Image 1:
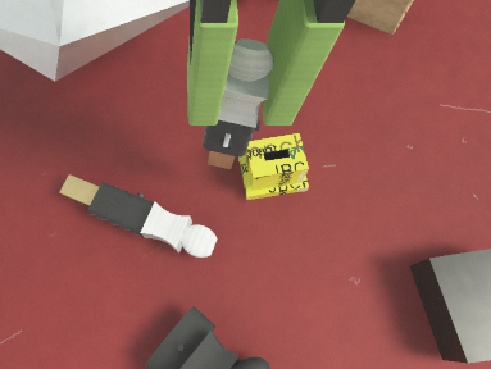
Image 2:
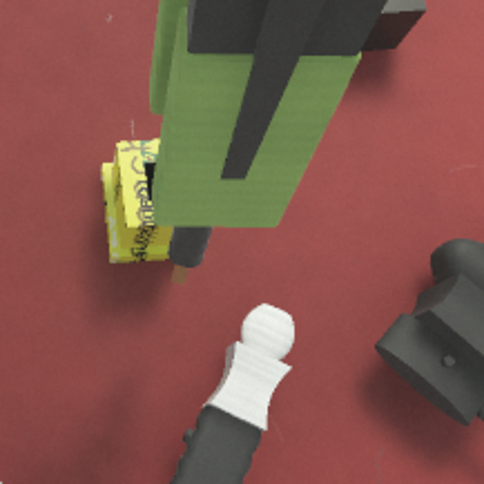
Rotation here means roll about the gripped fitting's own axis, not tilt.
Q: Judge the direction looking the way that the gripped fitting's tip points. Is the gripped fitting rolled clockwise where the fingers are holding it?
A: Yes
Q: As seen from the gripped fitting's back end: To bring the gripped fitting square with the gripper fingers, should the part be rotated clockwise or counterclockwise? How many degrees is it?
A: 14 degrees counterclockwise
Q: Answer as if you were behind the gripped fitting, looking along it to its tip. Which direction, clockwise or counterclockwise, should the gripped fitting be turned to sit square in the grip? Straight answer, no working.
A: Counterclockwise
